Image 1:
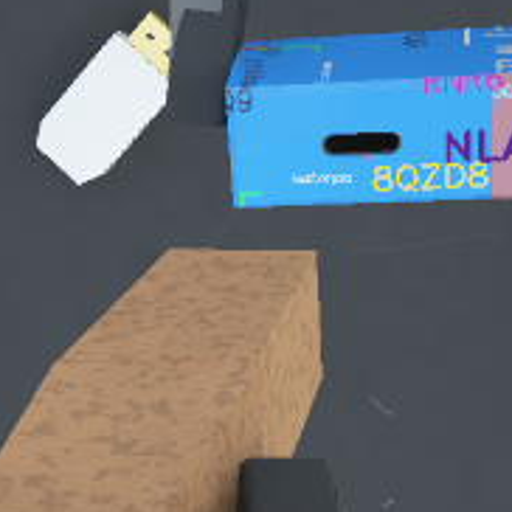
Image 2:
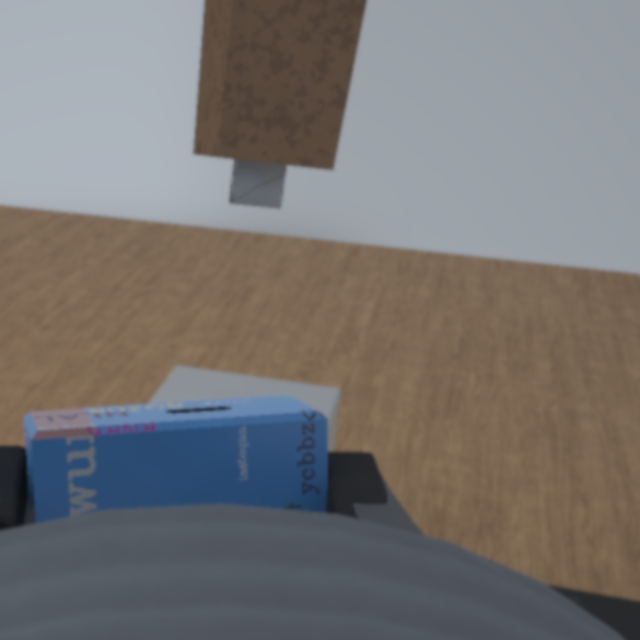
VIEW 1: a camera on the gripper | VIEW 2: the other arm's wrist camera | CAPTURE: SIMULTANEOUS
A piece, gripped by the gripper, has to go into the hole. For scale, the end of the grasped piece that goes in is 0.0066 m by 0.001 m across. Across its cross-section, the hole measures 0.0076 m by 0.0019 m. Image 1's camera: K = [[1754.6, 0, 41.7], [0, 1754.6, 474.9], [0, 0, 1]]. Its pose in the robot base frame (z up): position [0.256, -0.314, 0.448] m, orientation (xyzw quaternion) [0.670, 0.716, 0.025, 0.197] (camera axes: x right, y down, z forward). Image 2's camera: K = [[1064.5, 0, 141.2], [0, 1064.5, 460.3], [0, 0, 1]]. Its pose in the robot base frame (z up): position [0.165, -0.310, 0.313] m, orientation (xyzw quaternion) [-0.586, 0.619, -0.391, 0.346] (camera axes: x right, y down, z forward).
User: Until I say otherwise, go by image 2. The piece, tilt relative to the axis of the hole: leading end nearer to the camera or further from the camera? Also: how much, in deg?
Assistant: 3° further
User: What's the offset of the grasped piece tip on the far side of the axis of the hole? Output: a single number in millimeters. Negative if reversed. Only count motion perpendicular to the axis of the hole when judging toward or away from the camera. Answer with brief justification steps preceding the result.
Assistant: Image 2: leading end at x=254, y=206, hole at x=198, y=409
Image 1: leading end at x=258, y=293, hole at x=361, y=144
Let g be the gap along the axis, d the offset away from image 2's camera, and s the offset to the right in image 2
s ≈ 7.2 mm
In image 2 it looks 24.5 mm out along the axis: 0.98 g + 0.19 d - 0.01 s = 24.5
In image 1 it looks 14.9 mm out along the axis: 0.36 g + 0.93 d - 0.09 s = 14.9
Solving: g = 23.6 mm, d = 7.6 mm
Final answer: 7.6
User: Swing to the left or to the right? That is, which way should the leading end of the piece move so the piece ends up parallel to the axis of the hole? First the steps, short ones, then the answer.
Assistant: Leading end at x=254, y=206
20 mm back along its center line: x=278, y=30
If it were straight, that would be at x=252, y=30
The difference has a component of 25.3 px to the right
At about 8.64 px/mm, that's 25.3 / 8.64 = 2.9 mm
Its rear end leans asin(2.9 / 20) = 8° that way, so its leading end points to the left
Final answer: right
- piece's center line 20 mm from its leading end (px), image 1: x=204, y=377
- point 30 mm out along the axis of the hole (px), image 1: x=345, y=266
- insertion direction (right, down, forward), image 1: [0.20, -0.52, 0.83]
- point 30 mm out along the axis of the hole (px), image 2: x=192, y=150
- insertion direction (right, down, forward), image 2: [0.04, 0.97, 0.23]
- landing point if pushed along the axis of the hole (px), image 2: x=256, y=397
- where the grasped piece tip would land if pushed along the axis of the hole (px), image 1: x=279, y=196
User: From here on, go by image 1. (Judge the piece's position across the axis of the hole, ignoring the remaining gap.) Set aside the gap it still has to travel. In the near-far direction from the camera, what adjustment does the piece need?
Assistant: Move it nearer the camera.
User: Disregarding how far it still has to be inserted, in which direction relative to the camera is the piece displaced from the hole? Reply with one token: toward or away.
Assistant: away
